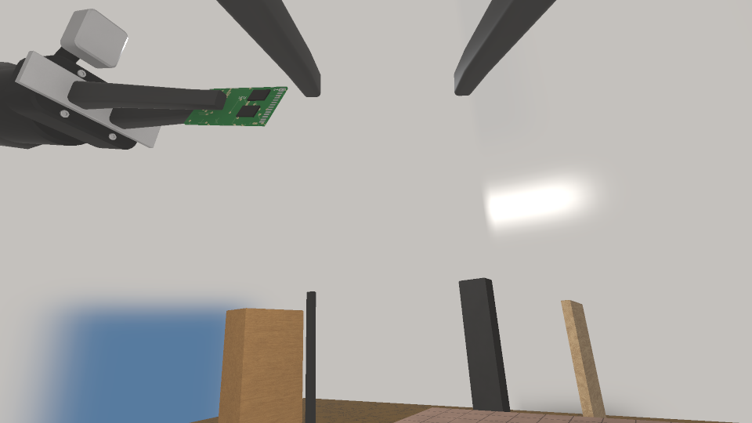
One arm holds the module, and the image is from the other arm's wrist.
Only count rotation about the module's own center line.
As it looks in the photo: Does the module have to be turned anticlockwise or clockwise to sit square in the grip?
anticlockwise

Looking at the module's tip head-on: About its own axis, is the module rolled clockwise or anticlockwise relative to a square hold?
clockwise

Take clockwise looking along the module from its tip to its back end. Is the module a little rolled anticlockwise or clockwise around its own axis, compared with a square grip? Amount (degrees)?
clockwise, 18 deg

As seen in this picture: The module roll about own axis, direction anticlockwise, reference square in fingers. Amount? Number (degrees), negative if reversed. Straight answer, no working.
-18
